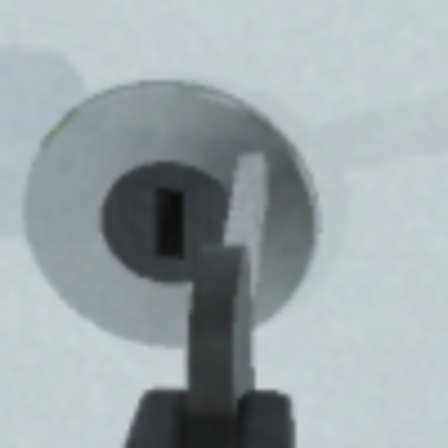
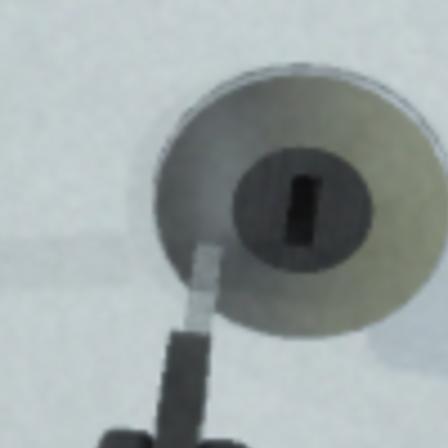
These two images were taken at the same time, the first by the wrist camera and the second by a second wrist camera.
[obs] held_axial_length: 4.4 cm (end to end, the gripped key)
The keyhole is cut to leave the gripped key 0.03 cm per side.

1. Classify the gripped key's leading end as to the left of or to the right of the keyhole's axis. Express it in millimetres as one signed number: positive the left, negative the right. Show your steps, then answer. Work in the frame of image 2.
Tip at (208, 254), keyhole at (302, 211)
Gap along the axis ≈ 0.2 mm
Pushed straight in, it lands at (209, 253)
Its miss has a component of 88.5 px to the left
Scale that way ≈ 11.27 px/mm
Offset = 88.5 / 11.27 = 7.9 mm
So: 7.9

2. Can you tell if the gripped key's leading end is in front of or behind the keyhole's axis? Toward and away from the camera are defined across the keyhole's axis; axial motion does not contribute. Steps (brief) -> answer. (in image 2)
Image 2: tip at (208, 254), keyhole at (302, 211)
Image 1: tip at (254, 173), keyhole at (169, 223)
Let g be the gap along the axis, d the offset away from image 2's camera, and s the offset to the right in image 2
s ≈ -7.9 mm
In image 2 it looks 4.4 mm out along the axis: 0.44 g + 0.9 d + 0.05 s = 4.4
In image 1 it looks -6.1 mm out along the axis: 0.47 g - 0.86 d + 0.21 s = -6.1
Solving: g = 0.2 mm, d = 5.3 mm
So: Behind

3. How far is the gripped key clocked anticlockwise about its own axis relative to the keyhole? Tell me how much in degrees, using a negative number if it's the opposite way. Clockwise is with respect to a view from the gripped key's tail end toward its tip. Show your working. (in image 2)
Across its tip, its midline runs from (197, 253) to (220, 255)
Matched to the keyhole, that would run from (197, 252) to (220, 256)
So it's rolled about 2° anticlockwise
So: 2

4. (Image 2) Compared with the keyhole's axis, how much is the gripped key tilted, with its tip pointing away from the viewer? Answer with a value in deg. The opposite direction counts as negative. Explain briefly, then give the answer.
If it were straight, the gripped key would be seen about 27° from end-on
It's seen about 27° from end-on
Its tail end leans 27 - 27 = 0°
So: 0
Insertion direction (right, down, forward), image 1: [0.00, -0.25, 0.97]
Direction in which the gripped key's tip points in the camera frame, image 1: [0.00, -0.25, 0.97]
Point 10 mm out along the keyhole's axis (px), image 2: (299, 262)
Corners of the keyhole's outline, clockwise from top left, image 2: (293, 173), (323, 177), (311, 247), (282, 243)
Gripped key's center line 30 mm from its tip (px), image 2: (182, 431)
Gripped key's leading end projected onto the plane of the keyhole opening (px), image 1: (254, 173)
